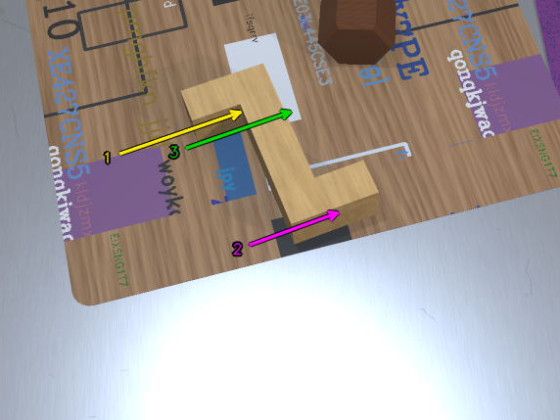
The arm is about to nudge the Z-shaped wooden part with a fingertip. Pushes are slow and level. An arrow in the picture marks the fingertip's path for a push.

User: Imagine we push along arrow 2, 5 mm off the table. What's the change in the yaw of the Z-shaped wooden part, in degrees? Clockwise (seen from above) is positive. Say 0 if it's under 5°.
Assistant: -24
